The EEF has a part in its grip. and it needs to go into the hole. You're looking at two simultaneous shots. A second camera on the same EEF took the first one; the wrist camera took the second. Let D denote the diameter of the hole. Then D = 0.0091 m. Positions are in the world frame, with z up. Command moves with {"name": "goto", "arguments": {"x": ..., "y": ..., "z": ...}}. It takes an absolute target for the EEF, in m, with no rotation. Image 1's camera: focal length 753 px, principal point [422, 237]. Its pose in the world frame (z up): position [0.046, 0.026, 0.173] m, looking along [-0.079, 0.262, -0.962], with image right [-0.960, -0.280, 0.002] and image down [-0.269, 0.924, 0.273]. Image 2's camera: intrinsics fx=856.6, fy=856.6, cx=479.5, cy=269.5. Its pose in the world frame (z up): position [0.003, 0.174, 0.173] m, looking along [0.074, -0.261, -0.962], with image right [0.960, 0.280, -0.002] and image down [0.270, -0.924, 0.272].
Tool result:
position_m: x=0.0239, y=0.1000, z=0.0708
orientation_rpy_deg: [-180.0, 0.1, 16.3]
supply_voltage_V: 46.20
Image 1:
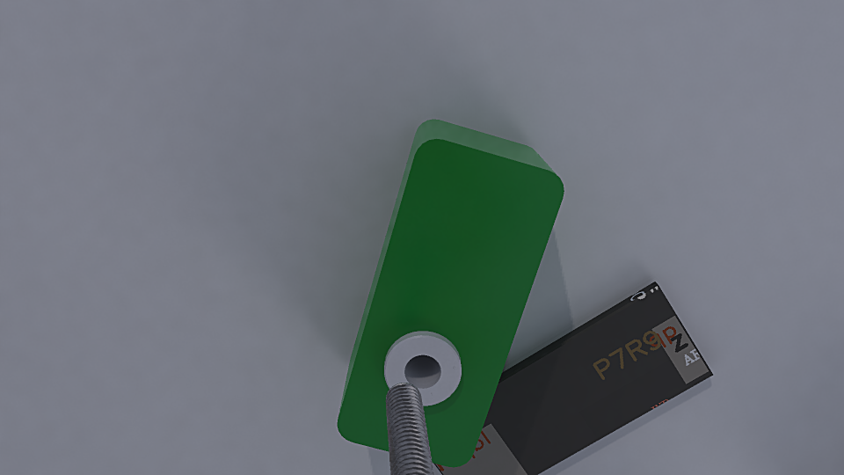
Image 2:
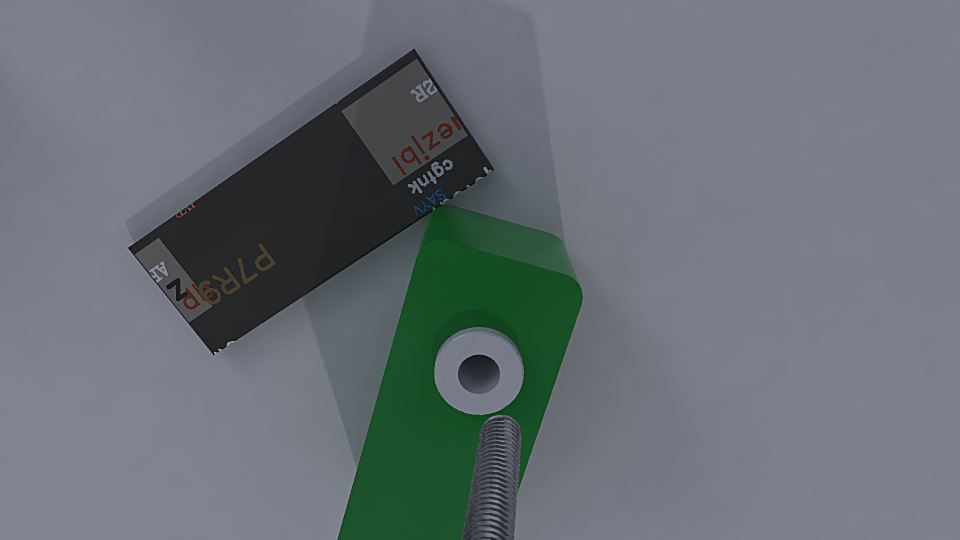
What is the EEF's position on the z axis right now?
0.0708

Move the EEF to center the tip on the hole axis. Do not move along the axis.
{"name": "goto", "arguments": {"x": 0.0187, "y": 0.1022, "z": 0.0708}}

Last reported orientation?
[-180.0, 0.1, 16.3]

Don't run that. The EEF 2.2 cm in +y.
{"name": "goto", "arguments": {"x": 0.0239, "y": 0.1220, "z": 0.0708}}
